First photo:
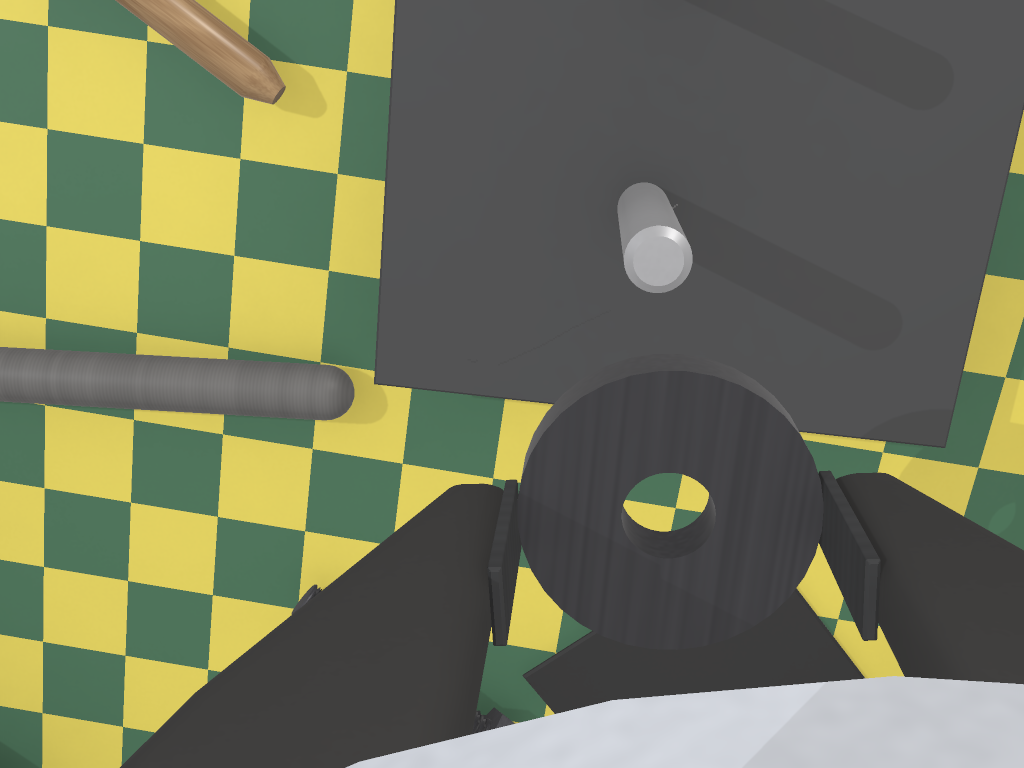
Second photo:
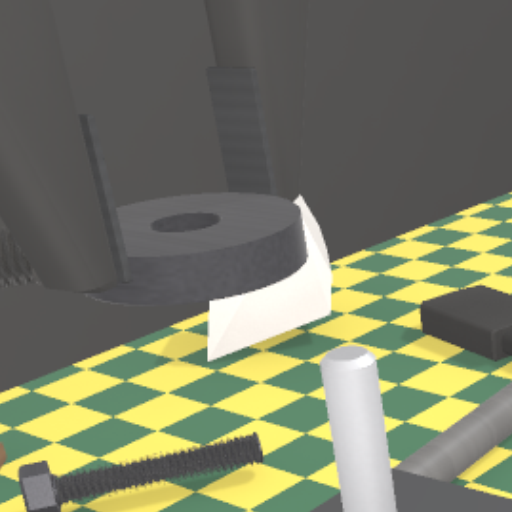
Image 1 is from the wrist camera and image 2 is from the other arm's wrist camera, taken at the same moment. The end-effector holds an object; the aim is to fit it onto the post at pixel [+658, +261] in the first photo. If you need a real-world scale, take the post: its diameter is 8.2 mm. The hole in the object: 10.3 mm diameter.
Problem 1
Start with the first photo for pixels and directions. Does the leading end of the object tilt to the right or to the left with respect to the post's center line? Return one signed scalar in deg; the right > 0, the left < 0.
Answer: 0
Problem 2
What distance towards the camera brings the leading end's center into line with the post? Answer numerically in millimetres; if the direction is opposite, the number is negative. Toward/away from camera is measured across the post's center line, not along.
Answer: 24.7
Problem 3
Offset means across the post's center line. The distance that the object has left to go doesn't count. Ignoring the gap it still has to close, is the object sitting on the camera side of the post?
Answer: No
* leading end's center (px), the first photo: (664, 491)
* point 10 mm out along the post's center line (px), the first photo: (663, 278)
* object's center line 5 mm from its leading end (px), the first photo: (667, 508)
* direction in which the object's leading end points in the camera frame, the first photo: [0.07, -0.30, 0.95]
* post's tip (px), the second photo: (346, 353)
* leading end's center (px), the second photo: (195, 268)
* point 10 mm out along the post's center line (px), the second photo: (337, 288)
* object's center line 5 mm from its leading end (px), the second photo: (188, 235)
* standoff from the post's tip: 10.6 mm
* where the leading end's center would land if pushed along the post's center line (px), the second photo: (209, 335)
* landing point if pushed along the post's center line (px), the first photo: (659, 457)
